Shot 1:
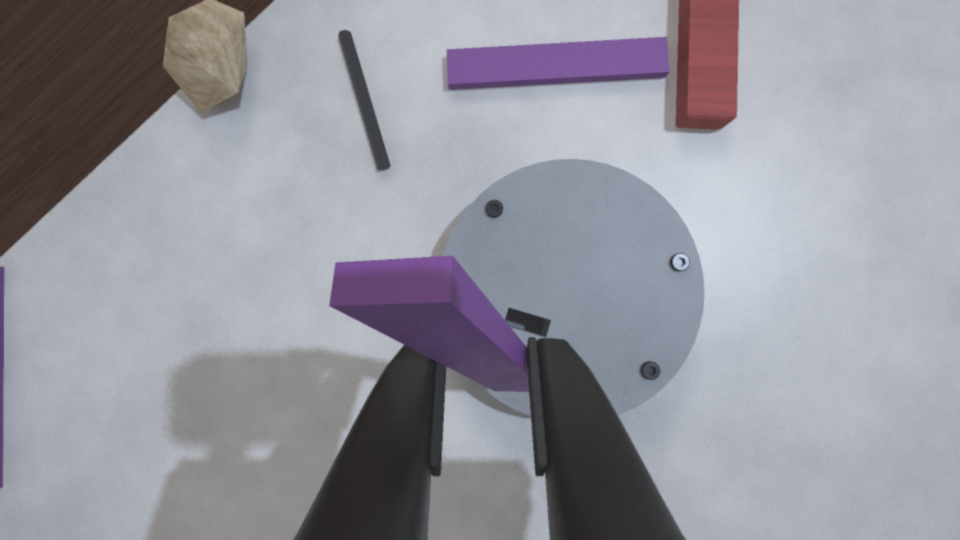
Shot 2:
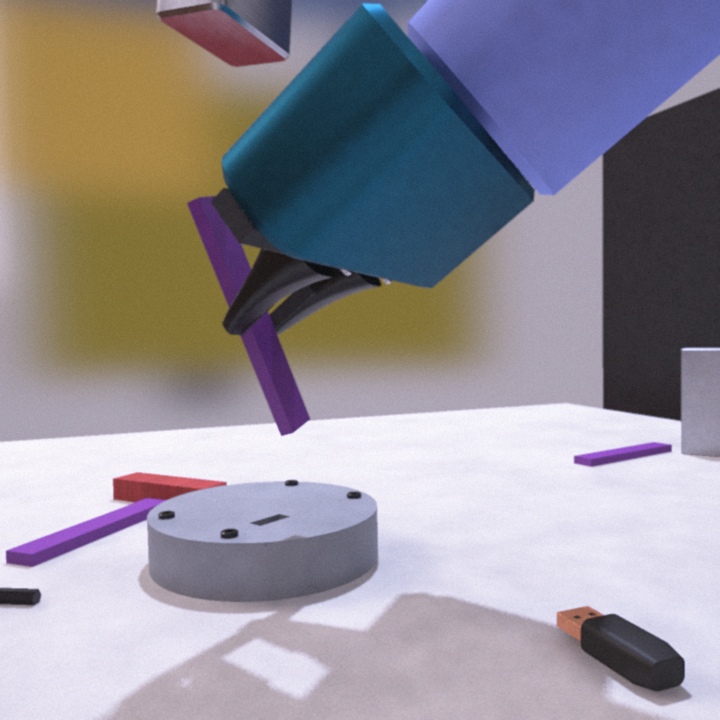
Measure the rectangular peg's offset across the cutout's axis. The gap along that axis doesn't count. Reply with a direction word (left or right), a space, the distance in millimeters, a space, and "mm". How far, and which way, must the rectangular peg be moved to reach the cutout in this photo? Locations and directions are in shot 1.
right 4.5 mm
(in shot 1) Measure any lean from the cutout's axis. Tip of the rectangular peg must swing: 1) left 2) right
1
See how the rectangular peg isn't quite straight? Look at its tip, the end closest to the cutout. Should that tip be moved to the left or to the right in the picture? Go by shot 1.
Left
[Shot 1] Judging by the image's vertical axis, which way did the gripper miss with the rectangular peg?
Down
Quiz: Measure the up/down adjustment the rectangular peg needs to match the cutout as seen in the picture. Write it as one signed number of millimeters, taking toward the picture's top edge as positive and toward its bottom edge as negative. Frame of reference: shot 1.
+15.1 mm
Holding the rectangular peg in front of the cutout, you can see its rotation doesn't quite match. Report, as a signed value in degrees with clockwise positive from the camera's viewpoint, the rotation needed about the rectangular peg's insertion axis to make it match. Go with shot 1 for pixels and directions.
+17 degrees
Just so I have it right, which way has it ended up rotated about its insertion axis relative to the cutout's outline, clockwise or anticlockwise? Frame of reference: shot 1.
Anticlockwise
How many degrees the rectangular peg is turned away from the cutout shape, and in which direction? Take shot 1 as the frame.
17° counterclockwise
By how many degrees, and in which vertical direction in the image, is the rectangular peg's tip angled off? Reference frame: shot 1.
16° down
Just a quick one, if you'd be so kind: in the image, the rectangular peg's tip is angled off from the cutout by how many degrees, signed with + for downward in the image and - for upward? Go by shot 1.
+16°
